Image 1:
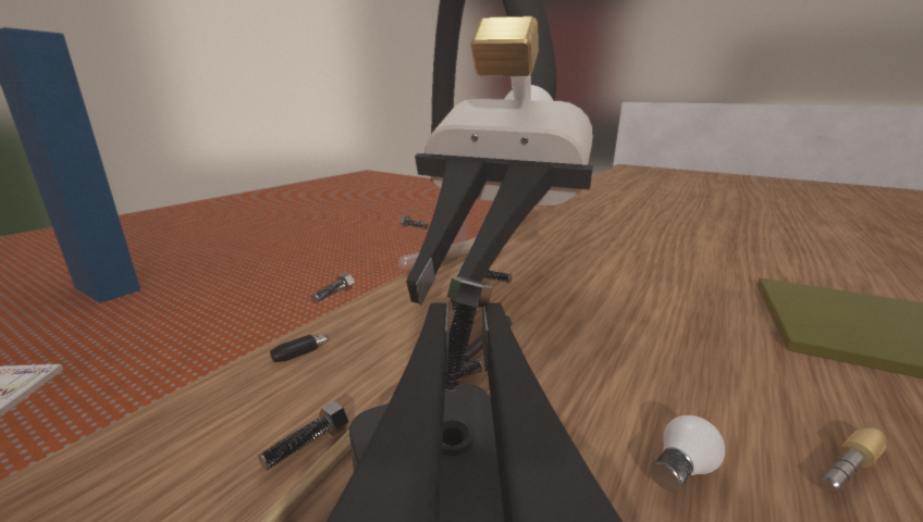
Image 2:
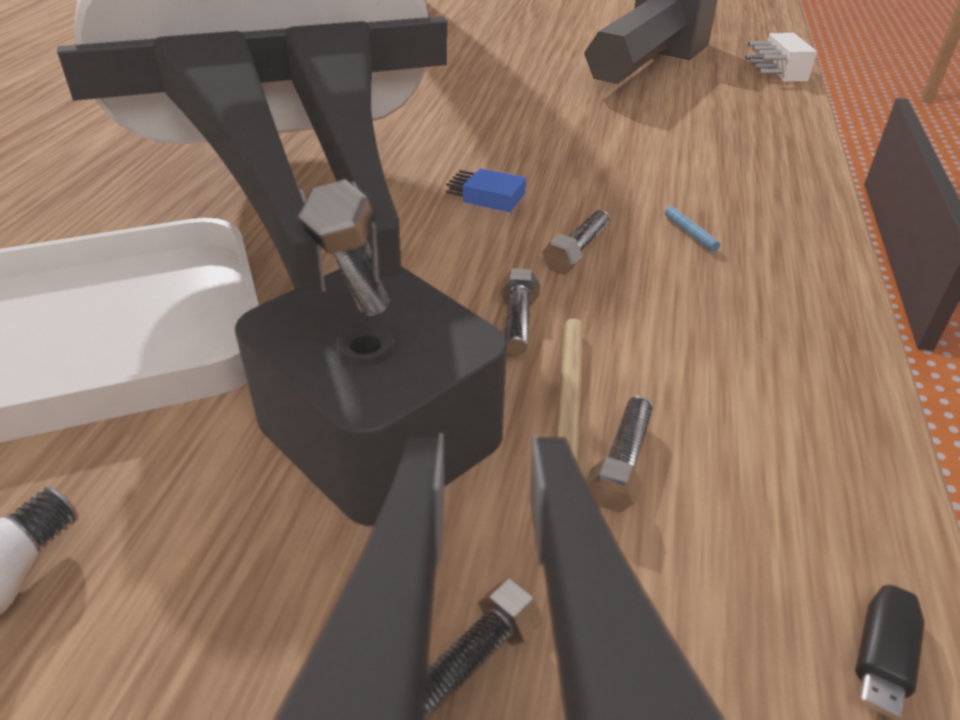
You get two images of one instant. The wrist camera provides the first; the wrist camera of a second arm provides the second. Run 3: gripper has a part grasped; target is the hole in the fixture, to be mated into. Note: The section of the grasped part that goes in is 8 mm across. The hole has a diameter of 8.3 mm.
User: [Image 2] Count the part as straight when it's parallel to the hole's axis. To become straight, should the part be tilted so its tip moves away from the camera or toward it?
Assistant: It should be tilted so its tip moves toward the camera.
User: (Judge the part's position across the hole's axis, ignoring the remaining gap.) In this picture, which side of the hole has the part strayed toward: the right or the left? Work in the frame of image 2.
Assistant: It has strayed toward the right.
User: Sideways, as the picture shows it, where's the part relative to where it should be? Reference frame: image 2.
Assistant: Too far right
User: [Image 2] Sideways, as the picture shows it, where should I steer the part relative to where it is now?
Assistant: Further left
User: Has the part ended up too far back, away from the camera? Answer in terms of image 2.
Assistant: No
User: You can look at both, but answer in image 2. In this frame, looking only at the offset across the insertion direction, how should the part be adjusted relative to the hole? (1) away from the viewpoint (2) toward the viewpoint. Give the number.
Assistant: 1
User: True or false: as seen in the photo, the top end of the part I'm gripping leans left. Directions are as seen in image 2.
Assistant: True
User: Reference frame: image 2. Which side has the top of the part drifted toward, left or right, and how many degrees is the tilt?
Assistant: Left, 10°
